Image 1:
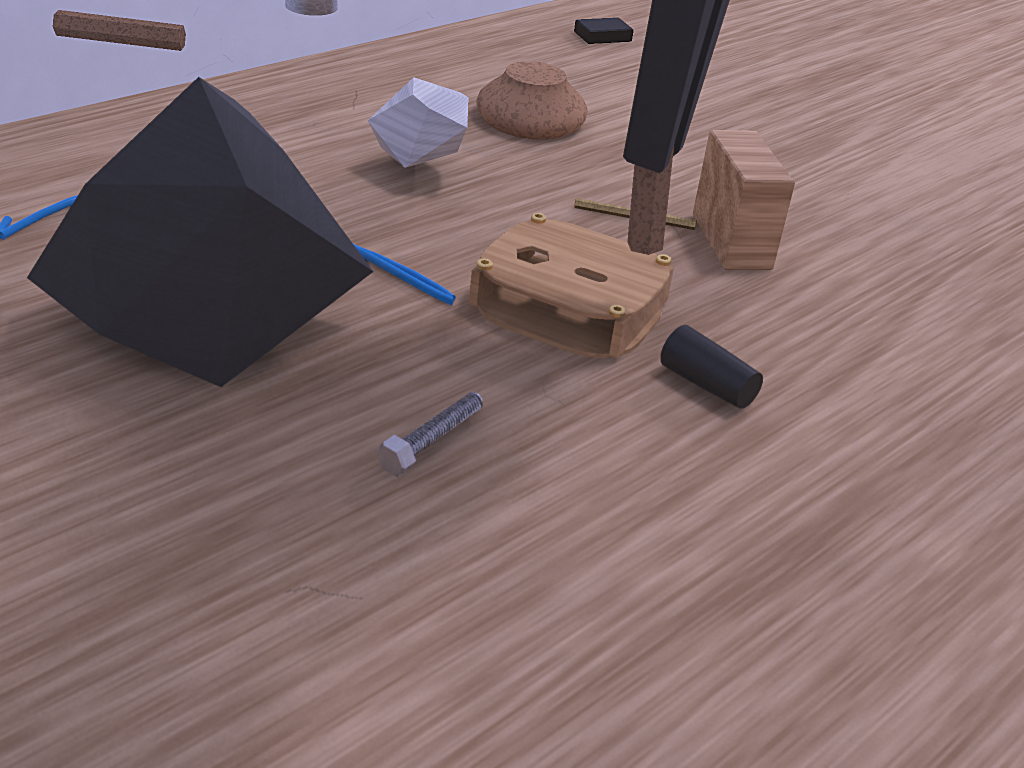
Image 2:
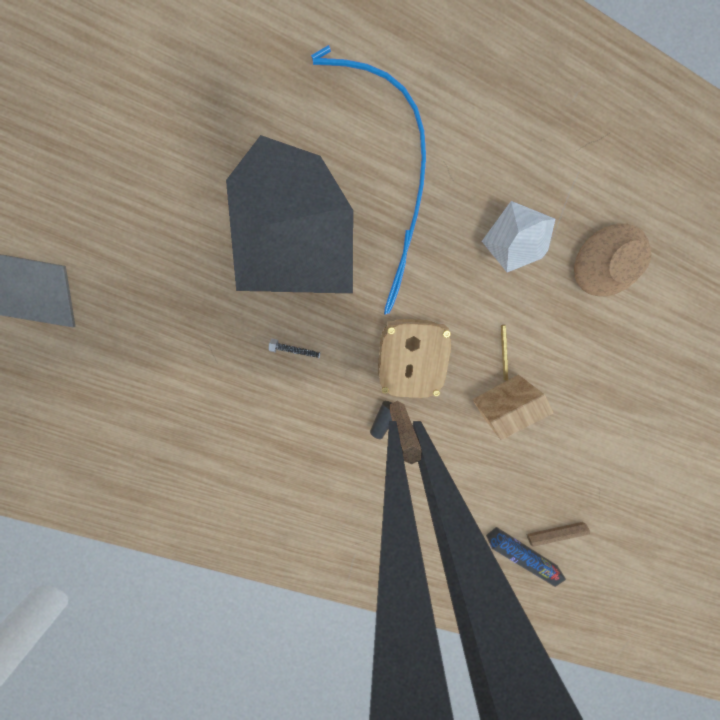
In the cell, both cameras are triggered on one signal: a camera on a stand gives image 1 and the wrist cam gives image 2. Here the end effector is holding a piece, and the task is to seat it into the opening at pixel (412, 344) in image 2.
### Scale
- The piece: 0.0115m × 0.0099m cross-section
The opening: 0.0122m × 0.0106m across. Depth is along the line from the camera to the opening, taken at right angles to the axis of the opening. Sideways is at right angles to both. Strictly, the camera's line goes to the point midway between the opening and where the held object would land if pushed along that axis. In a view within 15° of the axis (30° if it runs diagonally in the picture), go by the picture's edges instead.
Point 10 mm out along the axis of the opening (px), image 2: [415, 348]
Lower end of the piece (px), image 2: [397, 407]
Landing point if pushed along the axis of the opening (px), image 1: [633, 306]
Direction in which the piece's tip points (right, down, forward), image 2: [-0.01, -0.27, 0.96]
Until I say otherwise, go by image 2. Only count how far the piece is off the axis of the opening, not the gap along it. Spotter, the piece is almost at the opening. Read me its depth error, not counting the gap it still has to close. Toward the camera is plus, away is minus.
-33 mm
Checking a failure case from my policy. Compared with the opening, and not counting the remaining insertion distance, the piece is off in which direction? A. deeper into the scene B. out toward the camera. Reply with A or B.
A
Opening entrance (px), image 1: [532, 254]
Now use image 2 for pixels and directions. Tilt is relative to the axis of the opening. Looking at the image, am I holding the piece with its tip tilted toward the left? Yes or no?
Yes
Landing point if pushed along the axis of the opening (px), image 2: [393, 393]
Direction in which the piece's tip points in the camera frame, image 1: [-0.03, 0.84, 0.55]
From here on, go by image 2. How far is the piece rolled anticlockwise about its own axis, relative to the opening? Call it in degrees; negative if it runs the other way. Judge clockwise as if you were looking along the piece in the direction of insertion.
3.6
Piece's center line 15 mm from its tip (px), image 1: [649, 202]
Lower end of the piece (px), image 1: [644, 246]
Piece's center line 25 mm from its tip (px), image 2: [402, 425]
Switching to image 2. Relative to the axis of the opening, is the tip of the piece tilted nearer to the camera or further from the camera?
Further
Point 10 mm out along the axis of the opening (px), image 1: [536, 228]
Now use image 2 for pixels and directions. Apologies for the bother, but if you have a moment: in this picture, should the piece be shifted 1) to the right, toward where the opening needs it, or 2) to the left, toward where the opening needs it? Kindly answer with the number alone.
1
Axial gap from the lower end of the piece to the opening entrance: 22 mm
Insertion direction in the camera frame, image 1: [-0.10, 0.81, 0.57]
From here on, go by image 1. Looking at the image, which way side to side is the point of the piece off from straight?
Right
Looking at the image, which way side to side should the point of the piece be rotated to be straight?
Left
